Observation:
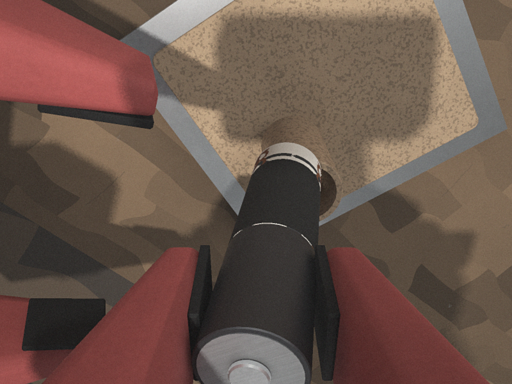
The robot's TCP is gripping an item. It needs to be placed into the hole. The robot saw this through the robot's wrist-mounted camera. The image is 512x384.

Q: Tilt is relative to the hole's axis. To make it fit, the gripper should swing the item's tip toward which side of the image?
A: Left
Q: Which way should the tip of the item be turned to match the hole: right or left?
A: Left
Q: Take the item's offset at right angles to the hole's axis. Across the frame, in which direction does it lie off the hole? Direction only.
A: left
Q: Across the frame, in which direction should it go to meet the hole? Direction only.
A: right
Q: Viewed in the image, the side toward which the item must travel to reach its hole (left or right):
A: Right
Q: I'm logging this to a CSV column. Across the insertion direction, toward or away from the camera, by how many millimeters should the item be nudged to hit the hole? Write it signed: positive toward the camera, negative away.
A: -15.3
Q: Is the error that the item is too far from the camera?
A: No
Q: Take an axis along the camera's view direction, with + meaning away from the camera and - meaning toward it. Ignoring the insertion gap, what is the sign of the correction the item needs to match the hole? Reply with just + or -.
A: +
